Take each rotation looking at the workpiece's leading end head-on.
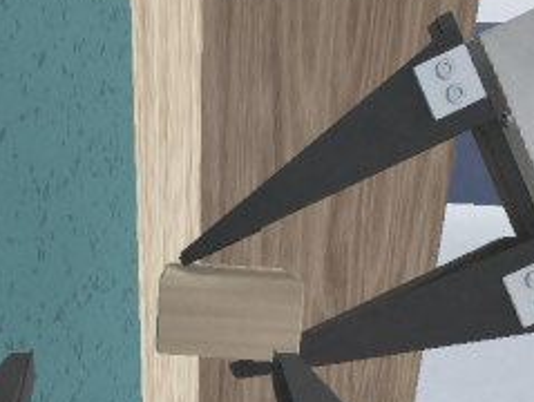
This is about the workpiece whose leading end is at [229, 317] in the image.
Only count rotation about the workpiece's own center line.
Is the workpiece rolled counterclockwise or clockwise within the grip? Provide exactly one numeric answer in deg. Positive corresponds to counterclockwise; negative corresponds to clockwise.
-29
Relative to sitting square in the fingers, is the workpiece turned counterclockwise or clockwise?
Clockwise
